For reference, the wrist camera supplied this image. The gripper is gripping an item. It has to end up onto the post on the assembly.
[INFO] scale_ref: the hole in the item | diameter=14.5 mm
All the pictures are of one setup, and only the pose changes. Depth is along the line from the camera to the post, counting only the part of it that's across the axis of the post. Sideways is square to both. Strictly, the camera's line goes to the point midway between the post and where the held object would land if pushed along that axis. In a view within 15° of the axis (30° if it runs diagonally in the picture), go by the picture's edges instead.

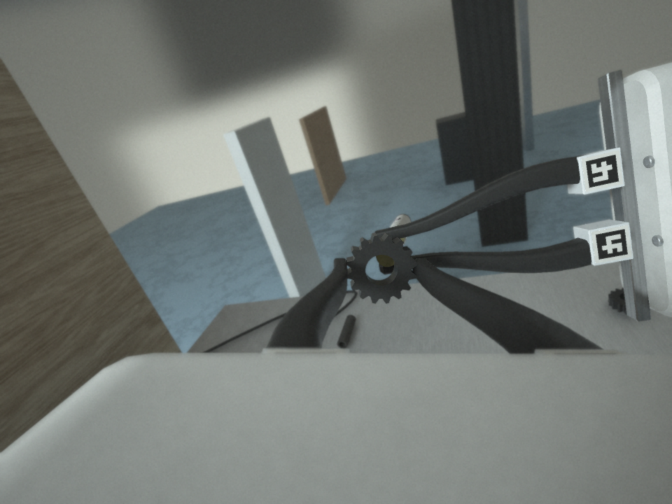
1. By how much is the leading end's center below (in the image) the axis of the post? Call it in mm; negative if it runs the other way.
3.8

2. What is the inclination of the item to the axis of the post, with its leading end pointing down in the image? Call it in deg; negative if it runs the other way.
0

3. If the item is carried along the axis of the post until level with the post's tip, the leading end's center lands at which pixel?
(380, 262)

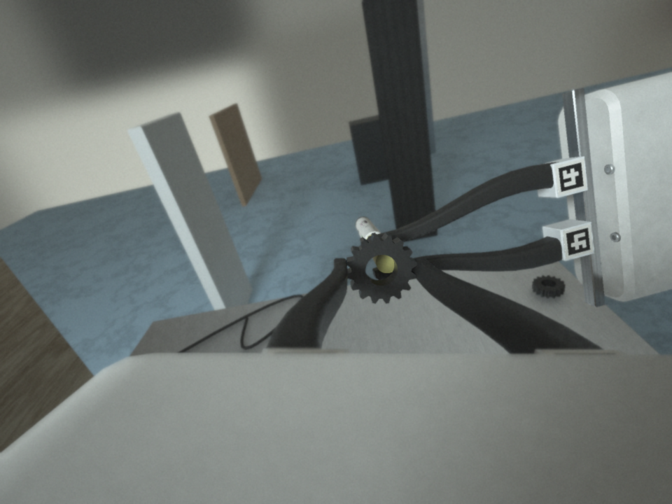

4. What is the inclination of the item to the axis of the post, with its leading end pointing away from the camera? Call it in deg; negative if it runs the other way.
0

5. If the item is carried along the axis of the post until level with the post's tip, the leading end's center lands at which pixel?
(378, 264)

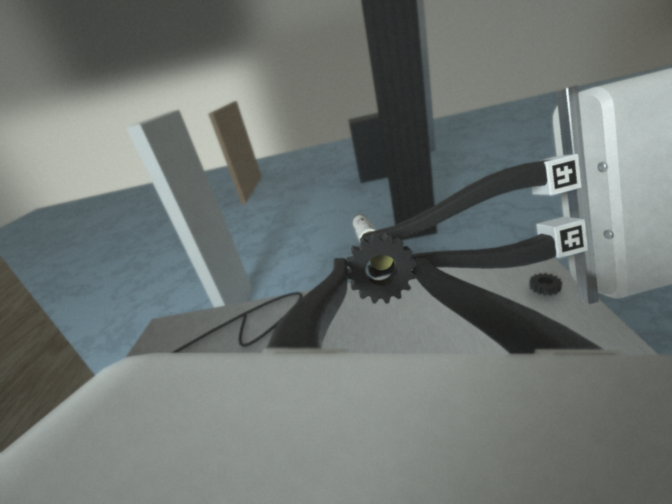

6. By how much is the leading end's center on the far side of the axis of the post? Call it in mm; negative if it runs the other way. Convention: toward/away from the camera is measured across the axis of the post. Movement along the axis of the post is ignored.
1.5

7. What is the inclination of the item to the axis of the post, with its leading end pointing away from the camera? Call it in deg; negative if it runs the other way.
0

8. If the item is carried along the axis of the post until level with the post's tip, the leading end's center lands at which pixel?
(378, 264)

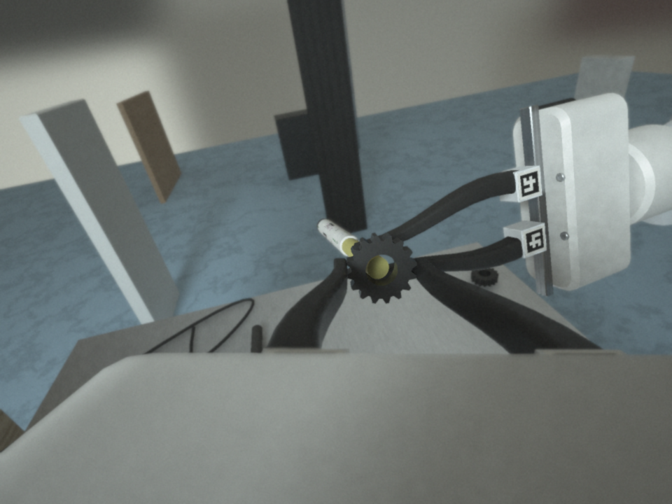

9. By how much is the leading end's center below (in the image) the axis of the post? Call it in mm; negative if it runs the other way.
-2.6

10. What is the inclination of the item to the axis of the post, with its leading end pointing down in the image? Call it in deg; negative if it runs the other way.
1

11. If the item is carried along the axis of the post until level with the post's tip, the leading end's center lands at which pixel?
(376, 263)

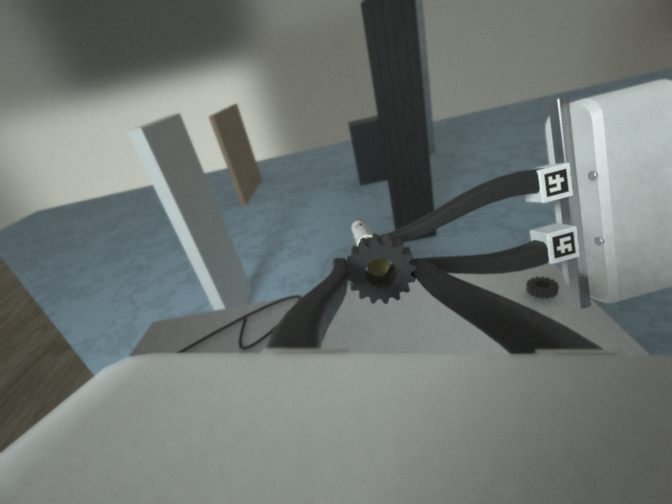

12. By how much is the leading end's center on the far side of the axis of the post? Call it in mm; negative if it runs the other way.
-1.6

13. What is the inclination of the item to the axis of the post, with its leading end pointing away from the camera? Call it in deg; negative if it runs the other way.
-7

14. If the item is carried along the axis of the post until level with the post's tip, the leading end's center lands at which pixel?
(378, 261)
